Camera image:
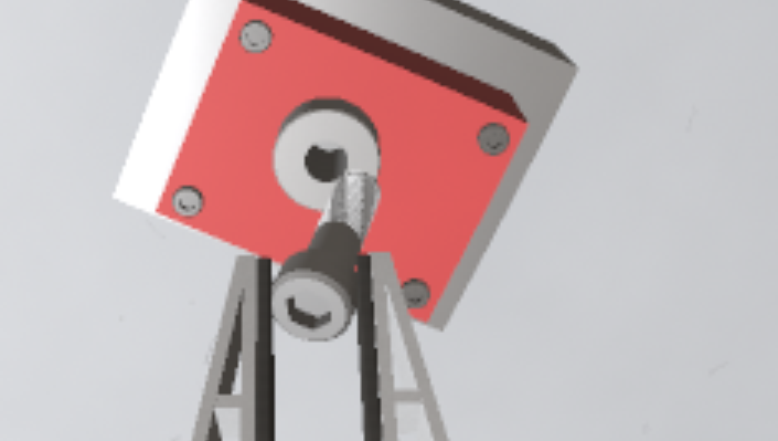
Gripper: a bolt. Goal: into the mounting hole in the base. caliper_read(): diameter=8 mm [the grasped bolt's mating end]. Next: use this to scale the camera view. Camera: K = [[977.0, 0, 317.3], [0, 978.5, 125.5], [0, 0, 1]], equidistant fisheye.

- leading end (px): (359, 190)

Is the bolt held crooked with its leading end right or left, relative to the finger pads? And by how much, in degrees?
14.7 degrees right
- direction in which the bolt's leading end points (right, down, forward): [0.23, -0.42, 0.88]
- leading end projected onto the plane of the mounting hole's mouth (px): (358, 156)
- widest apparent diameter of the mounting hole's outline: 44 px
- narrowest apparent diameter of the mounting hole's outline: 41 px

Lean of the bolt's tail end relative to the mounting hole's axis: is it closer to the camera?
no

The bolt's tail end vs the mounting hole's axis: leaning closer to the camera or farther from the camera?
farther

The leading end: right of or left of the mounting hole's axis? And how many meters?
0.0061 m right

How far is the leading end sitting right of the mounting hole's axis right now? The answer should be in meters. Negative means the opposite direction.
0.0061

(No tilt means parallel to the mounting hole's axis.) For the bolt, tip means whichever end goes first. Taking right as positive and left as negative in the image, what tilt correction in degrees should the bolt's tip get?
-11.1°

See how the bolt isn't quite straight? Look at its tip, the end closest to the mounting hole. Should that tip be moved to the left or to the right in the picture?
Left

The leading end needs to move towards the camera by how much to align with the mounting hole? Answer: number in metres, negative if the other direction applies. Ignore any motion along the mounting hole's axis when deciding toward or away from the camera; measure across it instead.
-0.0014
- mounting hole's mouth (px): (326, 161)
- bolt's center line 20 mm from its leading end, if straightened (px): (359, 234)
